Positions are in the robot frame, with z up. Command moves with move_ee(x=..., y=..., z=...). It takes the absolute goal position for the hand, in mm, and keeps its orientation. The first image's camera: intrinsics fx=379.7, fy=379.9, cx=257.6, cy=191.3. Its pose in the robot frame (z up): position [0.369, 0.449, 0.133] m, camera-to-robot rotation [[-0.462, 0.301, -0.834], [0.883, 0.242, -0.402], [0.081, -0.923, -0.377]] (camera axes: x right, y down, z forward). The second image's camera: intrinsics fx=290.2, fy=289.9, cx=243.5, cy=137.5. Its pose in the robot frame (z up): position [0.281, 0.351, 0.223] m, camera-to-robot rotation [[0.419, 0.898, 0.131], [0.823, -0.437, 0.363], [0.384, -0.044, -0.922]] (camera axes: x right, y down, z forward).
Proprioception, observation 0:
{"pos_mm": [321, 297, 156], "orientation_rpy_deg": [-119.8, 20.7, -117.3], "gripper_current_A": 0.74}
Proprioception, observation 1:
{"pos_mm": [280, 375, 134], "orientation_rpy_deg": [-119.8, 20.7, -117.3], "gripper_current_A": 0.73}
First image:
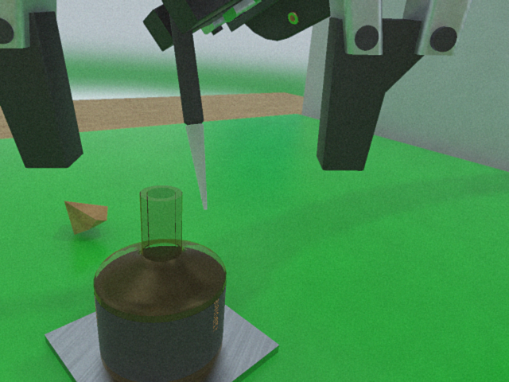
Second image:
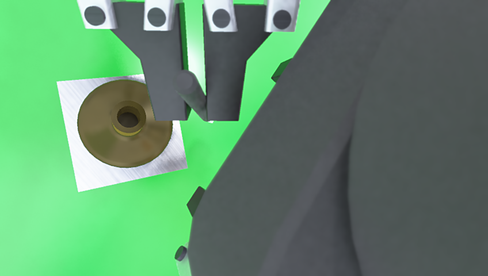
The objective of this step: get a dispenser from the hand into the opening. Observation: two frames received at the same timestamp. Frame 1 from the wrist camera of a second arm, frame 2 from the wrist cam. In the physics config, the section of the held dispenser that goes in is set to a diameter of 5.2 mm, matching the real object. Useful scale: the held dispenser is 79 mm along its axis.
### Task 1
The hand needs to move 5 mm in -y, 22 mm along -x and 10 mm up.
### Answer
move_ee(x=258, y=370, z=144)

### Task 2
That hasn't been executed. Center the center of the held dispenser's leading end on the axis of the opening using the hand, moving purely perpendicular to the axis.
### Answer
move_ee(x=261, y=342, z=134)
